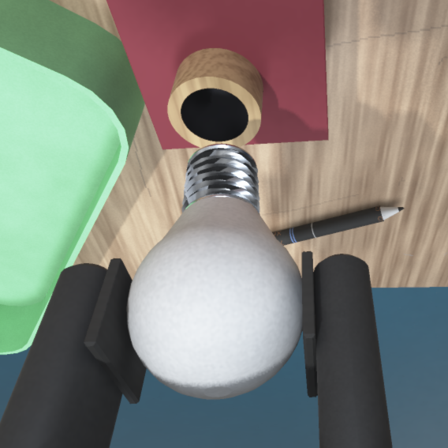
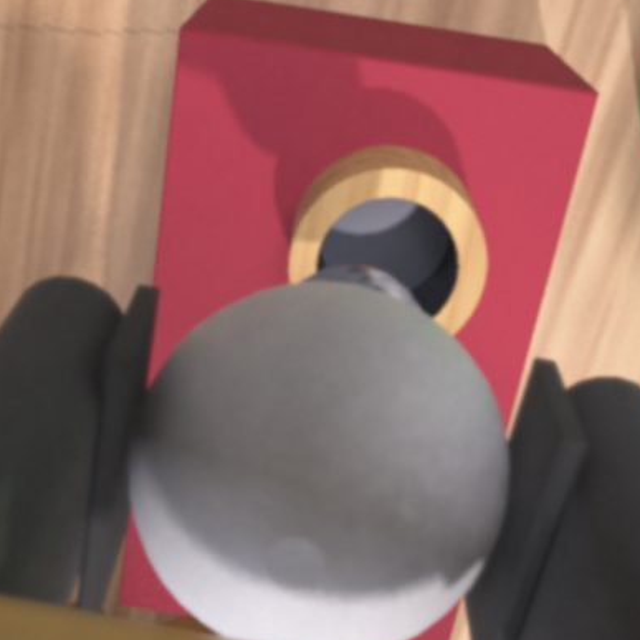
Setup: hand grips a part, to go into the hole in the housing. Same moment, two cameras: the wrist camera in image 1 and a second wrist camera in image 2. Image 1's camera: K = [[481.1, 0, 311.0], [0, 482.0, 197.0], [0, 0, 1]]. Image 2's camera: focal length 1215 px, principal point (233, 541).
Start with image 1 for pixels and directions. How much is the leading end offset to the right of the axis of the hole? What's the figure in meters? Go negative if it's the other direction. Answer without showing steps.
0.0039
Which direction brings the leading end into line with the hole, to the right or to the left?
left
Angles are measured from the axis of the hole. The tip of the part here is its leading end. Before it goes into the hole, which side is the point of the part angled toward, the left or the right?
It's angled toward the left.
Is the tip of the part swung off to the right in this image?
No.
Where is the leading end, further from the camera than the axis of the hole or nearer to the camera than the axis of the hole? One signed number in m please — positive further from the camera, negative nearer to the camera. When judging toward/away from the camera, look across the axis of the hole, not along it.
-0.0030
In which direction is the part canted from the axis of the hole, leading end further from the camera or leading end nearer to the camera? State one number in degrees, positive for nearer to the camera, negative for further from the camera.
-1
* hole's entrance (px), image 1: (214, 116)
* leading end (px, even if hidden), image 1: (222, 168)
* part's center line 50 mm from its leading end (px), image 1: (218, 374)
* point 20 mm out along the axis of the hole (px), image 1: (205, 167)
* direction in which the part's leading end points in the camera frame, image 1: [-0.11, -0.73, 0.67]
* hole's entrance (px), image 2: (387, 268)
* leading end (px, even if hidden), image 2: (350, 334)
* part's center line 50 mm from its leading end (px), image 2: (299, 546)
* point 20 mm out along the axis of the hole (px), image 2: (392, 320)
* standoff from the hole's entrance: 0.0223 m
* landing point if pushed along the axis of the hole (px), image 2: (349, 275)
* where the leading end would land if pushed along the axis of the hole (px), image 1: (230, 110)
